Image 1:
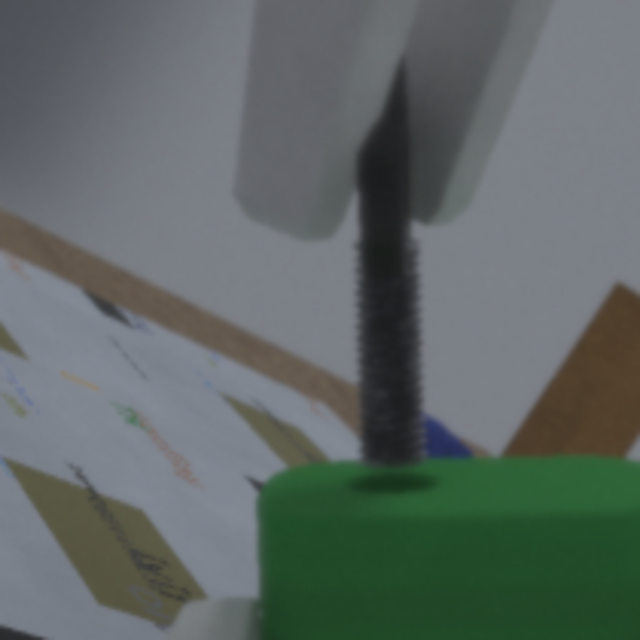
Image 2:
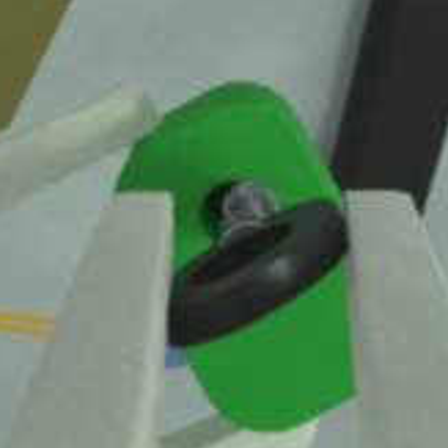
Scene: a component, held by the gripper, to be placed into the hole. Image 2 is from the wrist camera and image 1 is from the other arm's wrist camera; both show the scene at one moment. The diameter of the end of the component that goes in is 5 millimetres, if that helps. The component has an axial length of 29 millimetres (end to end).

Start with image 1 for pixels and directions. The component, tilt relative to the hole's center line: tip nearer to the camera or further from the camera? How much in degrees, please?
0°

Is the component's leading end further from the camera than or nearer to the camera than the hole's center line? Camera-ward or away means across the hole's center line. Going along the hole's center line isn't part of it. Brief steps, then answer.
Image 1: tip at [392, 462], hole at [393, 482]
Image 2: tip at [250, 208], hole at [234, 216]
Let g be the gap along the axis, d the offset away from image 1's camera, and s the offset to the right in image 1
s ≈ 0.0 mm
In image 1 it looks 1.4 mm out along the axis: 0.98 g + 0.21 d = 1.4
In image 2 it looks 1.4 mm across the axis (right is positive): 0.82 d + 0.57 s = 1.4
Solving: g = 1.1 mm, d = 1.7 mm
Final answer: further

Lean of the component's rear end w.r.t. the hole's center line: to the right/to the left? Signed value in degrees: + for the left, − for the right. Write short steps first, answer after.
Tip at [392, 462]
20 mm back along its center line: [385, 181]
If it were straight, that would be at [385, 181]
The difference has a component of 0.2 px to the left
At about 14.33 px/mm, that's 0.2 / 14.33 = 0.0 mm
Its rear end leans asin(0.0 / 20) = 0° that way
Final answer: 0
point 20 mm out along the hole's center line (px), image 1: [386, 197]
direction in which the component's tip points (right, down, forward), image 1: [0.02, 0.99, 0.11]
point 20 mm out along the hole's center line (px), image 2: [230, 277]
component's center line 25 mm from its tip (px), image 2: [249, 286]
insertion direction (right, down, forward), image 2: [0.01, -0.05, 1.00]
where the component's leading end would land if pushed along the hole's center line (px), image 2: [250, 205]
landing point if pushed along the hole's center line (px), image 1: [392, 477]
